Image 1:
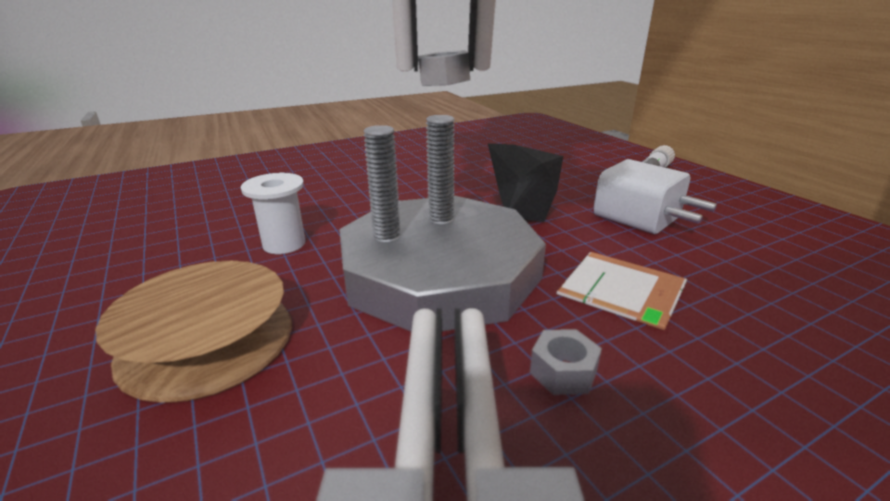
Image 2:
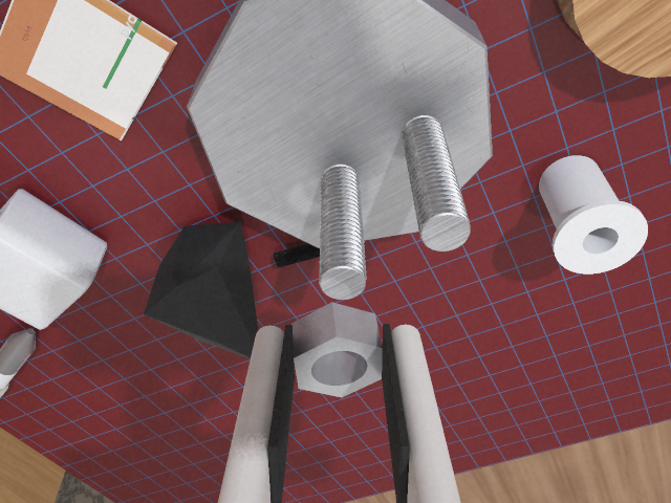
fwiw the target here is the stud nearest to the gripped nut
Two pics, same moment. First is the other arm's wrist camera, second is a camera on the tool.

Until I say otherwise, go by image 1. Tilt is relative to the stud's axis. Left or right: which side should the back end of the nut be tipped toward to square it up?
Right
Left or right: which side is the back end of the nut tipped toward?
Left
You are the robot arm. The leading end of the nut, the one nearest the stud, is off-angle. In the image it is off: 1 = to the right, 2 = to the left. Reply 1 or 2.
1
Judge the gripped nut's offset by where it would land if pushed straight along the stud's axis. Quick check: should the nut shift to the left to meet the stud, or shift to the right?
It should shift to the left.
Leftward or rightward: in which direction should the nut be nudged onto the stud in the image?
Leftward
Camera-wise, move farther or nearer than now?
Nearer
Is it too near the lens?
No
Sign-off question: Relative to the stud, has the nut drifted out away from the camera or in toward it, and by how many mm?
Out away from the camera, 3 mm
